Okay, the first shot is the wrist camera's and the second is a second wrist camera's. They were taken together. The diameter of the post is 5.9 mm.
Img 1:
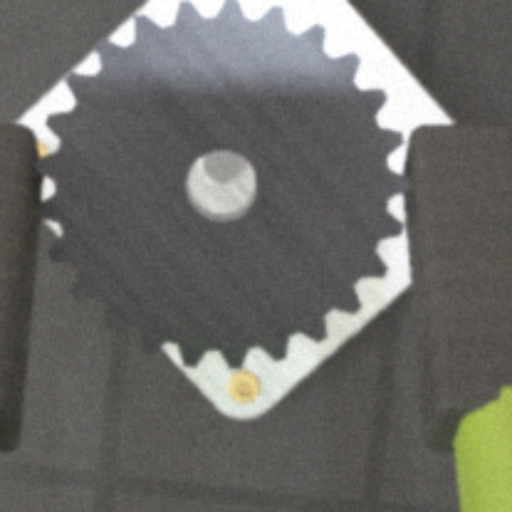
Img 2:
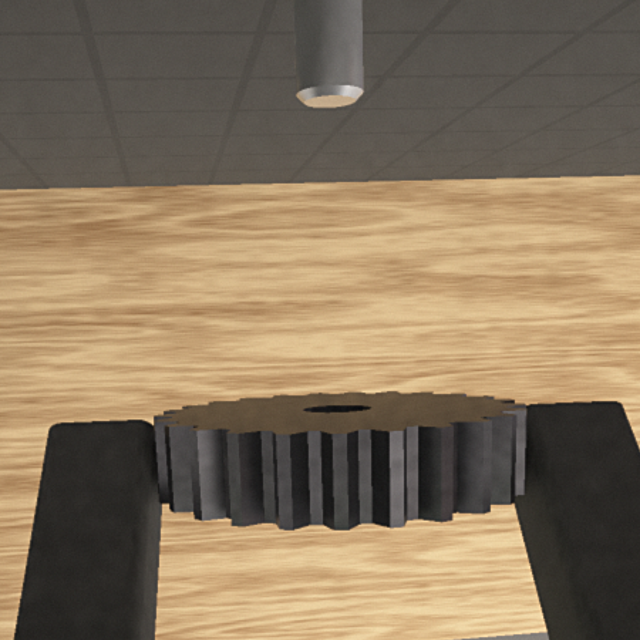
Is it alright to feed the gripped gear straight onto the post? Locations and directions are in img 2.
Yes. It's lined up and straight, so slide it straight on.
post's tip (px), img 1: (222, 163)
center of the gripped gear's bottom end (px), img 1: (222, 180)
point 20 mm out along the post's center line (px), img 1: (222, 175)
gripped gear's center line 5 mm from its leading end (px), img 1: (222, 184)
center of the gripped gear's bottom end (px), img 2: (337, 408)
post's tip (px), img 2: (330, 101)
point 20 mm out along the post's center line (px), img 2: (335, 333)
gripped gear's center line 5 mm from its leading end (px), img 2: (338, 461)
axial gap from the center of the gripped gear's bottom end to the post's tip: 27 mm
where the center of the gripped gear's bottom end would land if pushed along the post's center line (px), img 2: (330, 101)
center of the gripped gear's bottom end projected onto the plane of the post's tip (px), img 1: (222, 164)
